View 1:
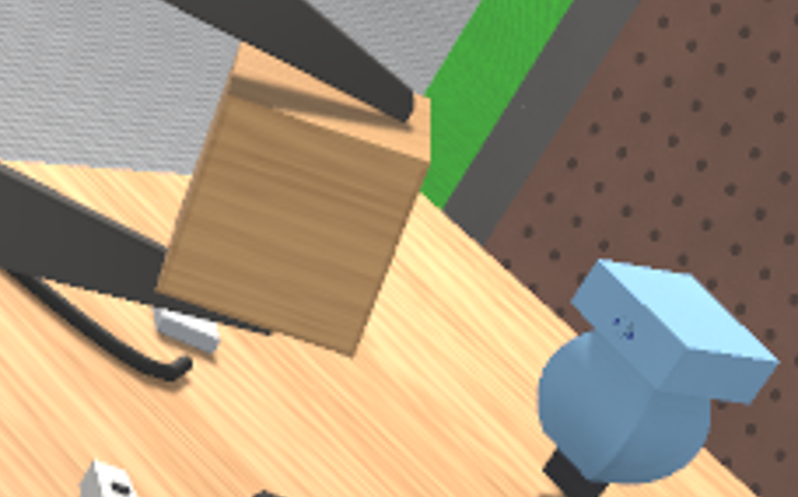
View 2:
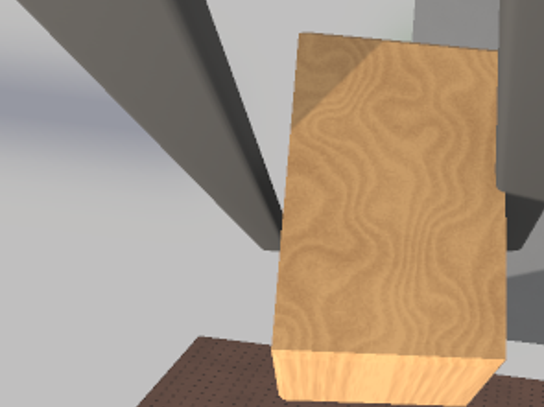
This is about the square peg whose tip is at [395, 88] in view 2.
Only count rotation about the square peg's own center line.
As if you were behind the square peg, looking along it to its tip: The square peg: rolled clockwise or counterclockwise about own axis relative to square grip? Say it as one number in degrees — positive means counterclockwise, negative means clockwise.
-10

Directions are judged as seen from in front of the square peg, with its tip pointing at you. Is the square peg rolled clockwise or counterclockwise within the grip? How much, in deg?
Counterclockwise, 10°

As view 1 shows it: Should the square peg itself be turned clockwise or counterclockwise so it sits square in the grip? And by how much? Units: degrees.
Clockwise, 10°
